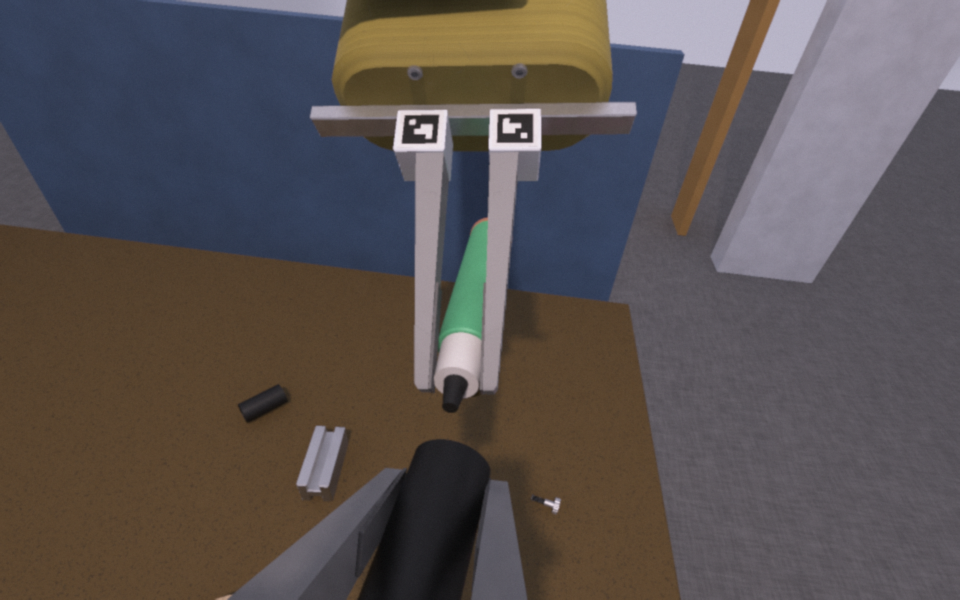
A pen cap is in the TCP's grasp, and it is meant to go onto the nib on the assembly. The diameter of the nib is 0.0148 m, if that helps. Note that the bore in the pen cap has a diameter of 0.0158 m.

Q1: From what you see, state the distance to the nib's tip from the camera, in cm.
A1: 13.6 cm
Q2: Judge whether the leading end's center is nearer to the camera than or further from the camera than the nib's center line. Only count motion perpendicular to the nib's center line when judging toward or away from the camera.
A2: nearer
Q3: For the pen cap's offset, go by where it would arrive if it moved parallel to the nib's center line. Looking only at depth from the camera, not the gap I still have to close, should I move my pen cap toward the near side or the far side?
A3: Toward the far side.
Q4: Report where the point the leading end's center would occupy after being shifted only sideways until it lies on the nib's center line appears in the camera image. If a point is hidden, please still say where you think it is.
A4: (434, 472)
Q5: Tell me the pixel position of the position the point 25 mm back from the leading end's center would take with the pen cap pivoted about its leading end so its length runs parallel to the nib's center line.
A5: (428, 575)
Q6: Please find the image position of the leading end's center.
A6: (452, 463)
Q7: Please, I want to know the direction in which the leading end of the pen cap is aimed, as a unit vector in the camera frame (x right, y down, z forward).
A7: [0.22, -0.59, 0.78]
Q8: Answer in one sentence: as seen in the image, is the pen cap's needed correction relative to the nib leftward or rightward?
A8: Its needed correction is leftward.
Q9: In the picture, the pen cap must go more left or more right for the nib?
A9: More left
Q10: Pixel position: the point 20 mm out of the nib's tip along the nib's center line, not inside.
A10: (434, 472)
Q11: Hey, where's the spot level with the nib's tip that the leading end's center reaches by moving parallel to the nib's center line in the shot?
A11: (466, 398)
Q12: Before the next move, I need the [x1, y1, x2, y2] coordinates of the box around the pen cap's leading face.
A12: [415, 438, 490, 486]
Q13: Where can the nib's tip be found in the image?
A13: (449, 407)
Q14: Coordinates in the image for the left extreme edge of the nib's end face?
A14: (442, 406)
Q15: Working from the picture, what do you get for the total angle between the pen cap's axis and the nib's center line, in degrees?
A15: 5°
